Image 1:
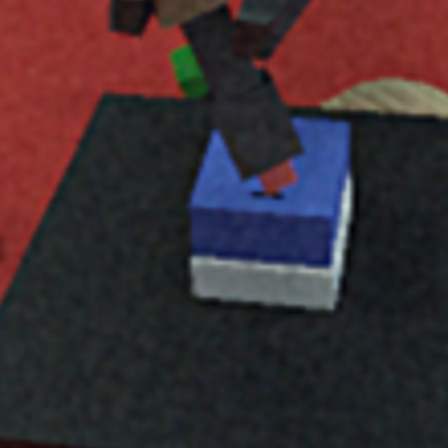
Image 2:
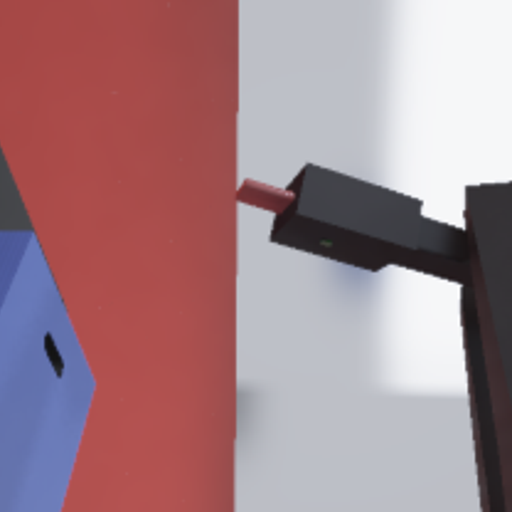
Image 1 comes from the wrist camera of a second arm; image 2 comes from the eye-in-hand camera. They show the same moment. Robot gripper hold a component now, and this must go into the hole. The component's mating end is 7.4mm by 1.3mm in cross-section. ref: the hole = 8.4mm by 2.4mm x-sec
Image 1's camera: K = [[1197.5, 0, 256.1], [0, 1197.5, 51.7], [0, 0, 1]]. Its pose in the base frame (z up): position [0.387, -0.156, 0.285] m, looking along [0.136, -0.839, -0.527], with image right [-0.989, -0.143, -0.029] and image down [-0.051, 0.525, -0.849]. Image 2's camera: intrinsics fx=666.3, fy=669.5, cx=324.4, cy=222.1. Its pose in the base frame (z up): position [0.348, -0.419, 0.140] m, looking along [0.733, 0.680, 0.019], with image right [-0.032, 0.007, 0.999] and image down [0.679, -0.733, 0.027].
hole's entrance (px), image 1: (267,194)
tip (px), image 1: (282,186)
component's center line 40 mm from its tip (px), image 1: (208,25)
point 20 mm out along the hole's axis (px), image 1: (265,125)
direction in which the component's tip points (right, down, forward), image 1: [0.37, 0.83, 0.42]
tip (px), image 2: (240,189)
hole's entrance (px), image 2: (54,355)
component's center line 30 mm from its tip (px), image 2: (426,246)
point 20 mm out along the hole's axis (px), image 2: (213,359)
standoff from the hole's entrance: 21.5 mm
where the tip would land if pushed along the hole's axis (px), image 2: (88,185)
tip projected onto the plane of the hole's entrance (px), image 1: (283,264)

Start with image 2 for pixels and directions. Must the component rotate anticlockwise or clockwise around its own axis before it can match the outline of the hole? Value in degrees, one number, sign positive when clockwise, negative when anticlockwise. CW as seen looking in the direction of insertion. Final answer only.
24

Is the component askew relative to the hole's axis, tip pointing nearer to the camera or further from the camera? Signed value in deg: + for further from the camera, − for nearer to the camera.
-15

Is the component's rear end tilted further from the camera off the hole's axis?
yes

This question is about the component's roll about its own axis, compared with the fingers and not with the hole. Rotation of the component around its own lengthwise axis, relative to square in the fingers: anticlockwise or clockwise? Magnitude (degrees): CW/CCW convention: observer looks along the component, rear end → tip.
anticlockwise, 24°

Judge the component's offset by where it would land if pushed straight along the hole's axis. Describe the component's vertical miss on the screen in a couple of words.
Too far up

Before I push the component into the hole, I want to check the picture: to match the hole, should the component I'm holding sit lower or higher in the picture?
lower

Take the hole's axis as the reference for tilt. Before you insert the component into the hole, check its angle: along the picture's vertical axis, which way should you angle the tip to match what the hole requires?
Down

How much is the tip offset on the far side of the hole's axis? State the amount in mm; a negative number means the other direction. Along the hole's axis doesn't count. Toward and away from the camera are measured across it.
9.4

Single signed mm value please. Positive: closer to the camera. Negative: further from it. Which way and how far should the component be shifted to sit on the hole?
9.4
